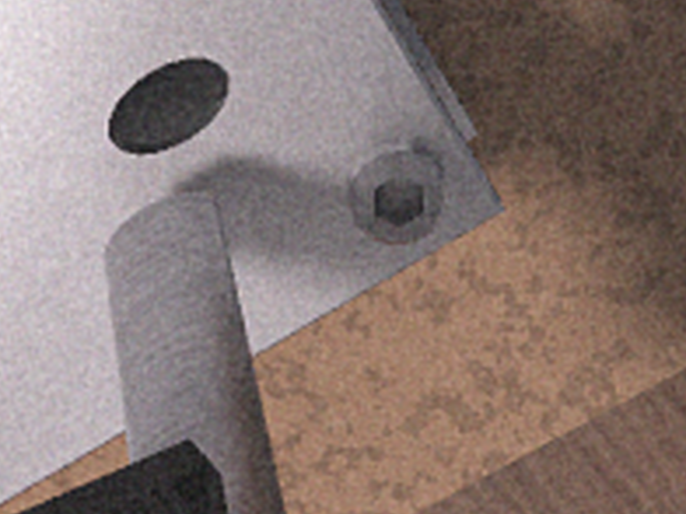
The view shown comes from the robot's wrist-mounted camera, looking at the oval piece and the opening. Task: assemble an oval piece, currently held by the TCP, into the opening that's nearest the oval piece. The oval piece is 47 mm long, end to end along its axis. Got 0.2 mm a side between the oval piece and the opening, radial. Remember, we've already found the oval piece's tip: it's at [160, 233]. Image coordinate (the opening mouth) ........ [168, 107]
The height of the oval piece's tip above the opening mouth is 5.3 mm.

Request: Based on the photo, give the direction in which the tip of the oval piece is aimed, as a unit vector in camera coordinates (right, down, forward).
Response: [-0.17, -0.70, 0.70]
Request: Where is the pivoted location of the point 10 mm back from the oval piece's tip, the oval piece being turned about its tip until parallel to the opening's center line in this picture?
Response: [151, 296]
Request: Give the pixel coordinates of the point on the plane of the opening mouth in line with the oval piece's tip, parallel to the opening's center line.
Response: [165, 204]
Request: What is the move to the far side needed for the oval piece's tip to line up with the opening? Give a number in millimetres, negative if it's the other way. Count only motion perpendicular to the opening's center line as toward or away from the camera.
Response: -7
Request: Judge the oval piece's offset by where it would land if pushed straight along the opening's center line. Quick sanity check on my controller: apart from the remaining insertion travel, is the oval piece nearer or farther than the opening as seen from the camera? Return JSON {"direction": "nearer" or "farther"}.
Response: {"direction": "farther"}
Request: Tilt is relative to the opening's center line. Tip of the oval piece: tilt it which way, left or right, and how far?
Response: 11° to the right
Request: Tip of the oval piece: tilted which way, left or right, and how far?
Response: 11° to the left
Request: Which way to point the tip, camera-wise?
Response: Away from the camera.
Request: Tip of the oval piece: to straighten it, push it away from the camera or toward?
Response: Away
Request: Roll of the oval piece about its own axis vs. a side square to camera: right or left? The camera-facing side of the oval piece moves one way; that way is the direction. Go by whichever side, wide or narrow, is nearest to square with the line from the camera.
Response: left
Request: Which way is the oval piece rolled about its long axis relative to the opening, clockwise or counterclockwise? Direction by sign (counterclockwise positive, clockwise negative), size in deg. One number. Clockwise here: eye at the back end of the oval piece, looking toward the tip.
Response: +2
